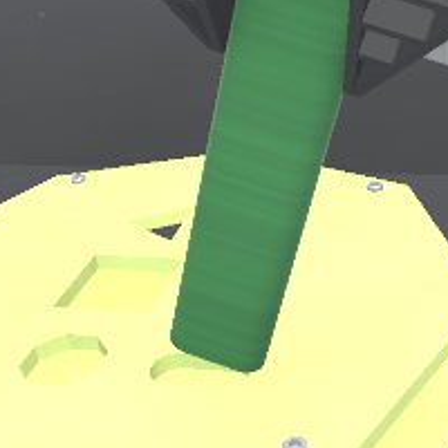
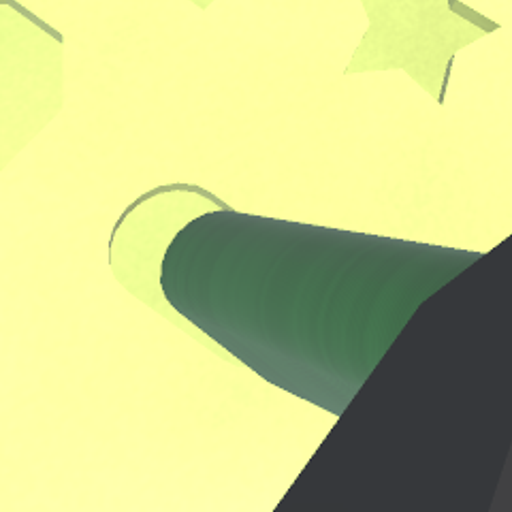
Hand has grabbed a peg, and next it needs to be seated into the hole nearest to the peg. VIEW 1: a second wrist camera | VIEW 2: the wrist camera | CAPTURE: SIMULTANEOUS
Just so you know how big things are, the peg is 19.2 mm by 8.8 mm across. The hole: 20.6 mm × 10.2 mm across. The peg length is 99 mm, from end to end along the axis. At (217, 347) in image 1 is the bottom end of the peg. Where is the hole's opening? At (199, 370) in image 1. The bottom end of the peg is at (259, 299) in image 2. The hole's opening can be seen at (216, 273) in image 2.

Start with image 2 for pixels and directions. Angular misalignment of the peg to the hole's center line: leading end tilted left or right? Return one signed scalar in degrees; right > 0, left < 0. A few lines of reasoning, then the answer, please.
Leading end at (259, 299)
20 mm back along its center line: (339, 326)
If it were straight, that would be at (277, 273)
The difference has a component of 72.9 px right
At about 13.73 px/mm, that's 72.9 / 13.73 = 5.3 mm
Its back end leans asin(5.3 / 20) = 15° that way, so its leading end points left
So: -15
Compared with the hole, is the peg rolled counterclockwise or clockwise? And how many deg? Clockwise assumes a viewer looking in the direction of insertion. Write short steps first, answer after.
Across its leading end, its midline runs from (221, 346) to (294, 255)
Matched to the hole, that would run from (222, 346) to (293, 254)
So it's rolled about 1° clockwise
So: 1° clockwise
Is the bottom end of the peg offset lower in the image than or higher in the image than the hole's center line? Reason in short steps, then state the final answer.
Leading end at (259, 299), hole at (216, 273)
Gap along the axis ≈ 6.2 mm
Pushed straight in, it lands at (254, 306)
Its miss has a component of 31.1 px down in the image
Scale that way ≈ 11.98 px/mm
Offset = 31.1 / 11.98 = 2.6 mm
So: Lower
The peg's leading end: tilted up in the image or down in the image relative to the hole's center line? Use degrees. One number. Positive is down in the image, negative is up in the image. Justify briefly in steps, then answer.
Leading end at (259, 299)
20 mm back along its center line: (339, 326)
If it were straight, that would be at (277, 273)
The difference has a component of 49.7 px down in the image
At about 14.6 px/mm, that's 49.7 / 14.6 = 3.4 mm
Its back end leans asin(3.4 / 20) = 10° that way, so its leading end points up in the image
So: -10
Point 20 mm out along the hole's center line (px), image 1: (185, 285)
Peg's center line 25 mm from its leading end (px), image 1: (243, 243)
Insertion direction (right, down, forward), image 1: [0.08, 0.87, 0.49]
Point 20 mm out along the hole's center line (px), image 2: (226, 244)
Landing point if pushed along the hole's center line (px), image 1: (221, 372)
